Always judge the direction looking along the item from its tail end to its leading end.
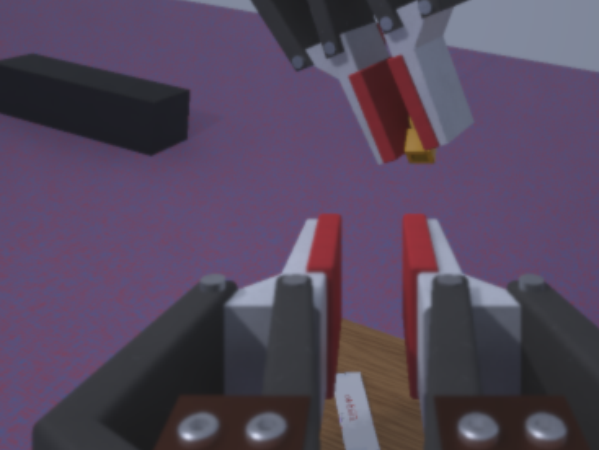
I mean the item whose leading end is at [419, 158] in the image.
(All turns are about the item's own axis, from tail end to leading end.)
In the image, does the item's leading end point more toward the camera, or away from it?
Toward
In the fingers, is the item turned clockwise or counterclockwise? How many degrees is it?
23 degrees counterclockwise
